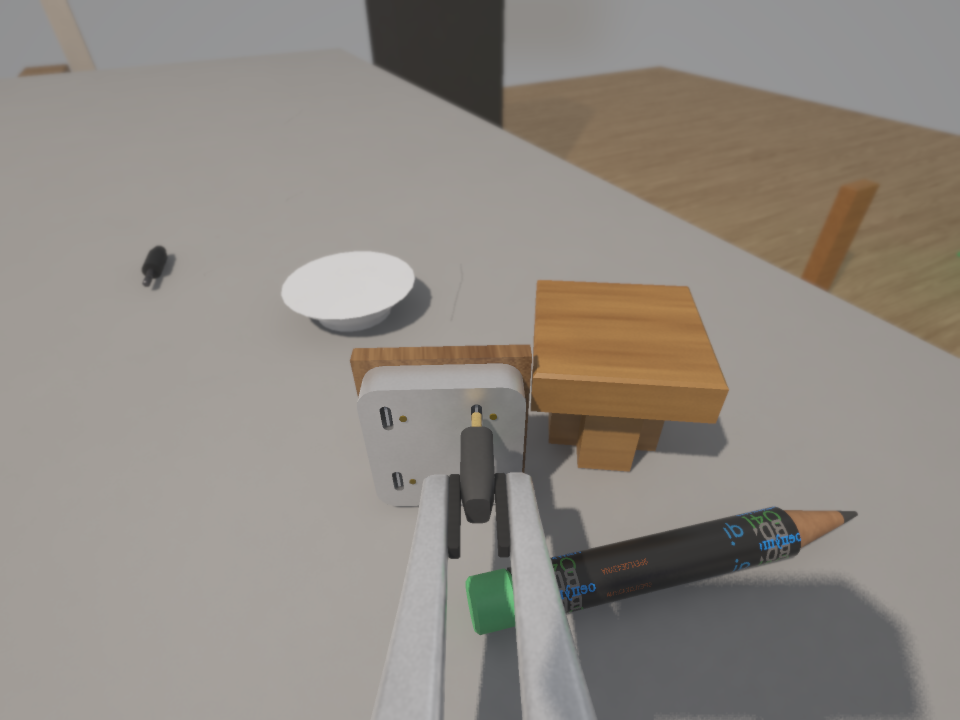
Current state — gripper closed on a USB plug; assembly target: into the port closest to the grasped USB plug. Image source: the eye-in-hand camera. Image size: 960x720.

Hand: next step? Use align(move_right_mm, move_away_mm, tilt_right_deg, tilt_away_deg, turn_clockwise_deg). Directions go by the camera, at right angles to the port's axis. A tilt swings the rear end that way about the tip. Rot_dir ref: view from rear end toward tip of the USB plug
align(0.0, 0.0, 0, 0, 0)

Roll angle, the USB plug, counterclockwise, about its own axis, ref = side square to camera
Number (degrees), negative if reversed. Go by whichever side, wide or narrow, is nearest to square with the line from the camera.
0

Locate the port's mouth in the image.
[476, 416]

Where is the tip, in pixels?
[476, 423]

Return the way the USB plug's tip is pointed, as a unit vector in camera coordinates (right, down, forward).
[-0.02, -0.64, 0.77]

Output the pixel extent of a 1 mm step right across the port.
3.9

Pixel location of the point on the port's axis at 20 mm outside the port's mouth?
[478, 479]

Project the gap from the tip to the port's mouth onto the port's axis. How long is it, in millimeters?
2 mm

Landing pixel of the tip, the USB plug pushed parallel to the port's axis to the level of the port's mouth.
[476, 416]

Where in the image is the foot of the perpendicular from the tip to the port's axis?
[476, 423]

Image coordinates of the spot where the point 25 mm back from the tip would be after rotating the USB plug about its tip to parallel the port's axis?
[478, 506]
